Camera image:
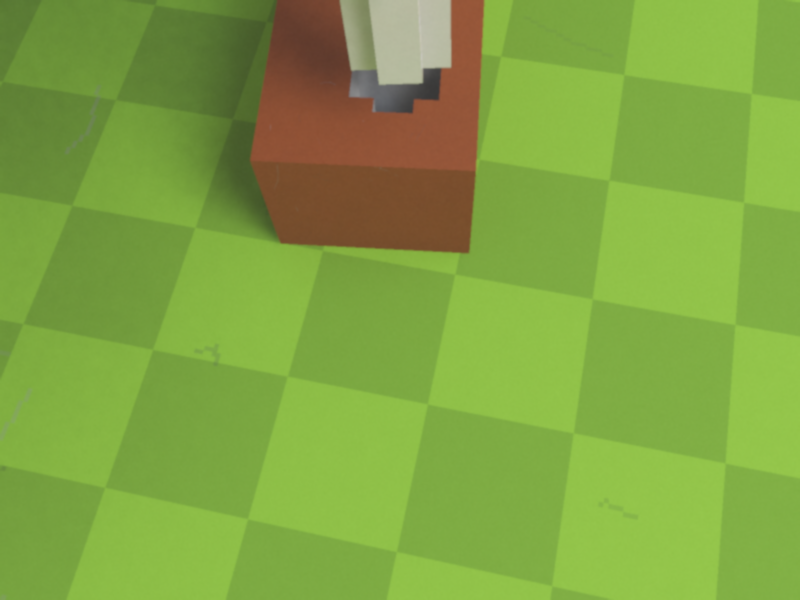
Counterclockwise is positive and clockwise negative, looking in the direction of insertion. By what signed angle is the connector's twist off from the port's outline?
+4°
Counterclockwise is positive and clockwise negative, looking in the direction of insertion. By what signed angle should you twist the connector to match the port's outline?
-4°
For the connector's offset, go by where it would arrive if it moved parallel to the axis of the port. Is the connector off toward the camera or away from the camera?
toward the camera
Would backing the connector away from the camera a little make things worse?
No
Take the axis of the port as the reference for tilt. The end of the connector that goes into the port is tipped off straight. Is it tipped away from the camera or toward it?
toward
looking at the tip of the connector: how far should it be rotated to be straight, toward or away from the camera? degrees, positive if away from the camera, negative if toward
+3°
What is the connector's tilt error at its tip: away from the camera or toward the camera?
The tip is off by 3° toward the camera.
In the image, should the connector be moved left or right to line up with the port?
Left
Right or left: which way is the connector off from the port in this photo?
It's off to the right.
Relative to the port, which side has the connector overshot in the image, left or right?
Right
